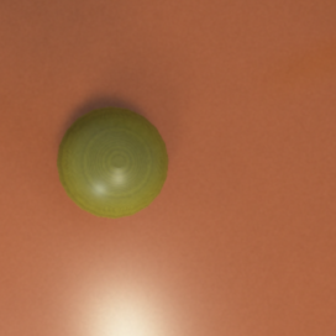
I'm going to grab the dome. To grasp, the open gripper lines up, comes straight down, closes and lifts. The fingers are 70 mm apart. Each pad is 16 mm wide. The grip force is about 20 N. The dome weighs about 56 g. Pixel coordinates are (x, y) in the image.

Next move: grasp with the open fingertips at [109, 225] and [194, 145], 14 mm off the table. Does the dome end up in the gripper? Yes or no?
No
